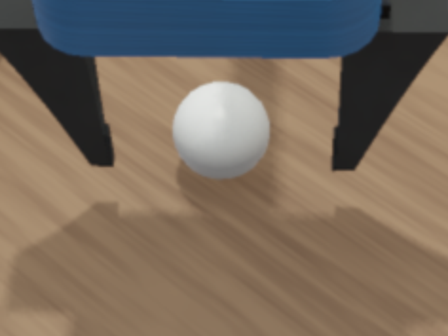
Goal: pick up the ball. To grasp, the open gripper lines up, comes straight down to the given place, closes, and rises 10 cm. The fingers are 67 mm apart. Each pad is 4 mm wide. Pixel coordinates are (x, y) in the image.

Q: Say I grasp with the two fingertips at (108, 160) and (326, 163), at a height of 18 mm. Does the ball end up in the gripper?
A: No.
